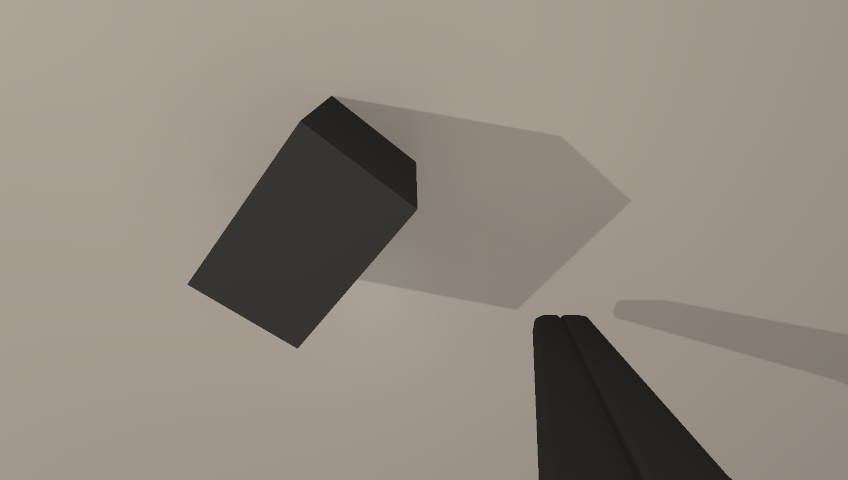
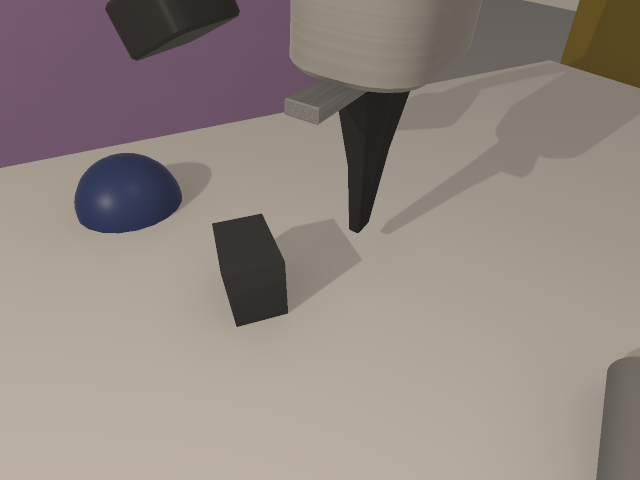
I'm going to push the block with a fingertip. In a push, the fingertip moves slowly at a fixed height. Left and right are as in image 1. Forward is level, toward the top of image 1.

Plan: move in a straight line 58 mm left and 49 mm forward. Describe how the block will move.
It slides, and turns counterclockwise by about 60° (seen from above).

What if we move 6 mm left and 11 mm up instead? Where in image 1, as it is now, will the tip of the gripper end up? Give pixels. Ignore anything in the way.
[545, 349]

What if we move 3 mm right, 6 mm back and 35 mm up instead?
[626, 454]

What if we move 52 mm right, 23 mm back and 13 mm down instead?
[704, 358]
